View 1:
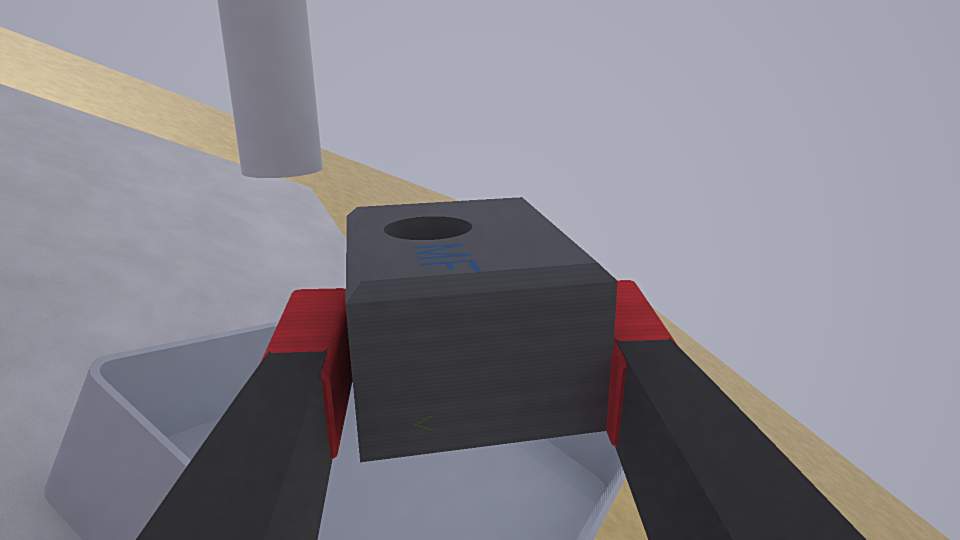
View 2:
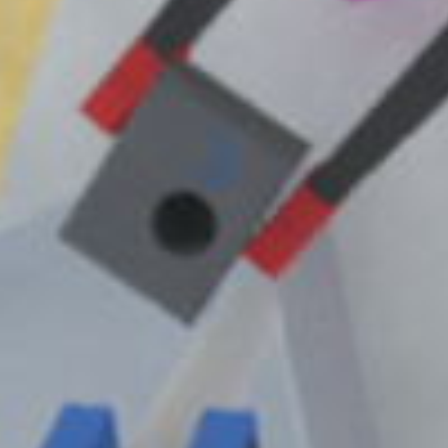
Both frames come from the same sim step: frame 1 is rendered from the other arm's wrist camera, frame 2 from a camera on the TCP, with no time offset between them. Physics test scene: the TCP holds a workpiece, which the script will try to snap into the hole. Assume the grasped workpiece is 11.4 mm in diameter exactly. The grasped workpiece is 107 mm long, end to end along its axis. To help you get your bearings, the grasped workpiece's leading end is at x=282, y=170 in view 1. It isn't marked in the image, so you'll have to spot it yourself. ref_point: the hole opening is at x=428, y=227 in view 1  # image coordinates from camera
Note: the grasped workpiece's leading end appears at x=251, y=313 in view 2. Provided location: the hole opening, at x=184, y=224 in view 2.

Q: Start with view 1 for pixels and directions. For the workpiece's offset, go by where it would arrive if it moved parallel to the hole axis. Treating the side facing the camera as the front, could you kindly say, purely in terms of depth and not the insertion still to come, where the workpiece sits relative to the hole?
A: Behind it
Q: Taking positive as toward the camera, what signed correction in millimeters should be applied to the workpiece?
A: +5 mm
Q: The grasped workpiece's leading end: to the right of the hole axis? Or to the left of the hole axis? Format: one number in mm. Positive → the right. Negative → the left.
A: -20
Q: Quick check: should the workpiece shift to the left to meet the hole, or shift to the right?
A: It should shift to the right.
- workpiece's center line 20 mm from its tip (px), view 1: x=265, y=23
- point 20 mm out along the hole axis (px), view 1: x=422, y=88
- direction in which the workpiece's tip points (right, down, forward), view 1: [0.02, 0.94, 0.33]
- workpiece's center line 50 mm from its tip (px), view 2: x=202, y=400
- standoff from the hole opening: 9 mm
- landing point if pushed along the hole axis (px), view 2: x=258, y=301
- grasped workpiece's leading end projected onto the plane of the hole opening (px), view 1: x=289, y=228
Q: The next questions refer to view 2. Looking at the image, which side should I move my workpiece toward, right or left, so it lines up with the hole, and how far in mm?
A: Left, 14 mm
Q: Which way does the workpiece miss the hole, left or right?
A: right
